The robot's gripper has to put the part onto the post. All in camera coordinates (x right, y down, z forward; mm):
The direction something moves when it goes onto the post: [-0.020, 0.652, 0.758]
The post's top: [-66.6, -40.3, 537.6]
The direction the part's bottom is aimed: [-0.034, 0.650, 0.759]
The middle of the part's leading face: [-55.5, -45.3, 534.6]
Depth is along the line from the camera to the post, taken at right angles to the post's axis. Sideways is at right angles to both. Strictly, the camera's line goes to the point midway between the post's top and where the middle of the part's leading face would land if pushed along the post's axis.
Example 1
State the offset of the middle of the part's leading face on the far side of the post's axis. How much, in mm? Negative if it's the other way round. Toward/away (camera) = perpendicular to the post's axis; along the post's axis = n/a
0
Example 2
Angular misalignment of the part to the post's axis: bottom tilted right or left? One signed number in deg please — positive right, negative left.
-1
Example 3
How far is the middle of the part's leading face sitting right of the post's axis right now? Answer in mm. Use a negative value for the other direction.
11
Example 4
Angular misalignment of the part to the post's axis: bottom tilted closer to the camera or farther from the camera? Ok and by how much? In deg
0°
